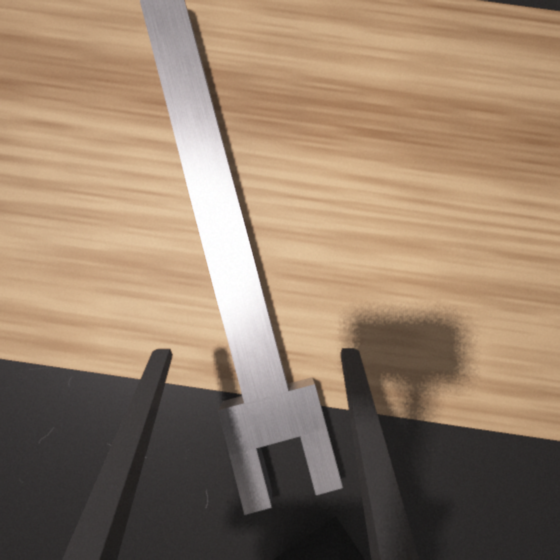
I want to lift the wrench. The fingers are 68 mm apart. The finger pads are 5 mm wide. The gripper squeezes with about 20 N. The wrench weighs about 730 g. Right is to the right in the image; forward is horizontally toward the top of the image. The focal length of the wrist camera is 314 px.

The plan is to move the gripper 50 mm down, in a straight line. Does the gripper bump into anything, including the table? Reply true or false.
true

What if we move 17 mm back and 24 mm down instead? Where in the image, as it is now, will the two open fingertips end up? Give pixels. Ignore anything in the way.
(188, 378) and (331, 378)

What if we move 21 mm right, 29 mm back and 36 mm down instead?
(236, 394) and (369, 394)

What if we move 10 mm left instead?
(145, 351) and (314, 351)

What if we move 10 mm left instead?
(147, 351) and (316, 351)
